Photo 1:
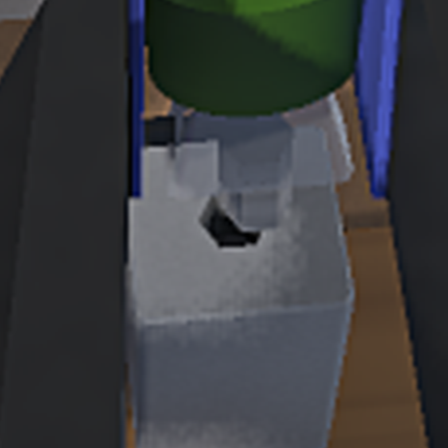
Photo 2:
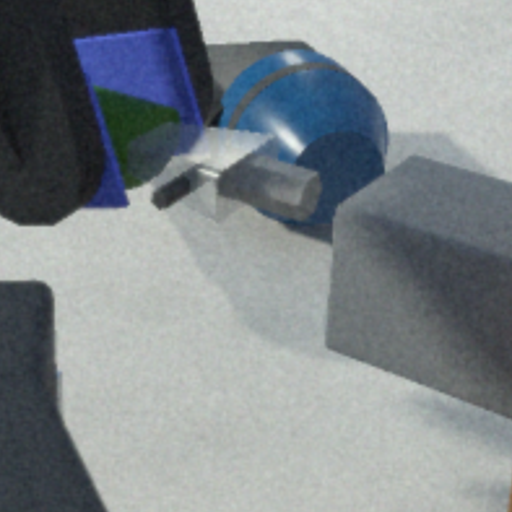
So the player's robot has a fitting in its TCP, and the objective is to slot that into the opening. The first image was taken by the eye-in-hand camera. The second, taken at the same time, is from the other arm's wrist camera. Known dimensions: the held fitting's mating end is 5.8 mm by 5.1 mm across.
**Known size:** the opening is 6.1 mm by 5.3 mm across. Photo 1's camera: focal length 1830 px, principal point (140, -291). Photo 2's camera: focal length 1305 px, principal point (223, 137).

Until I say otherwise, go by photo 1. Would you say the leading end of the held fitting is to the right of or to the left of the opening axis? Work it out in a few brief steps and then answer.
Leading end at (256, 203), opening at (234, 218)
Gap along the axis ≈ 8.4 mm
Pushed straight in, it lands at (251, 252)
Its miss has a component of 20.5 px to the right
Scale that way ≈ 11.9 px/mm
Offset = 20.5 / 11.9 = 1.7 mm
=> right

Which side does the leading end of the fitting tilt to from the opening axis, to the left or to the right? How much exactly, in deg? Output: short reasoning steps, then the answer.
Leading end at (256, 203)
20 mm back along its center line: (253, 72)
If it were straight, that would be at (268, 66)
The difference has a component of 14.5 px to the left
At about 13.83 px/mm, that's 14.5 / 13.83 = 1.0 mm
Its tail end leans asin(1.0 / 20) = 3° that way, so its leading end points to the right
=> 3° right

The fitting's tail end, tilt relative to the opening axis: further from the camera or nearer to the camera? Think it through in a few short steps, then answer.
Leading end at (256, 203)
20 mm back along its center line: (253, 72)
If it were straight, that would be at (268, 66)
The difference has a component of 7.2 px nearer to the camera
At about 11.66 px/mm, that's 7.2 / 11.66 = 0.6 mm
Its tail end leans asin(0.6 / 20) = 2° that way, so its leading end points further from the camera
=> nearer

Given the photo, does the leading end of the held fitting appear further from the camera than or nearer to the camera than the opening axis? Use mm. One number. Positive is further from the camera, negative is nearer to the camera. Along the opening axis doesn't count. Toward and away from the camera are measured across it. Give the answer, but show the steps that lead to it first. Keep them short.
Photo 1: leading end at (256, 203), opening at (234, 218)
Photo 2: leading end at (310, 197), opening at (369, 248)
Let g be the gap along the axis, d the offset away from photo 1's camera, and s the offset to the right in photo 1
s ≈ 1.7 mm
In photo 1 it looks 1.3 mm out along the axis: 0.48 g + 0.88 d - 0.01 s = 1.3
In photo 2 it looks 8.0 mm out along the axis: 0.92 g - 0.26 d - 0.29 s = 8.0
Solving: g = 8.4 mm, d = -3.1 mm
=> -3.1
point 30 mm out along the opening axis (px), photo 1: (249, 17)
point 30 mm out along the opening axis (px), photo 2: (150, 175)
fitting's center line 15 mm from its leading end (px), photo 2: (197, 162)
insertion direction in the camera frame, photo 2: [0.83, 0.25, -0.51]
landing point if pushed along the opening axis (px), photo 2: (376, 218)

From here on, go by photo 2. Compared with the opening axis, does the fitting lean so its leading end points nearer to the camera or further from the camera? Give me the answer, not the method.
further
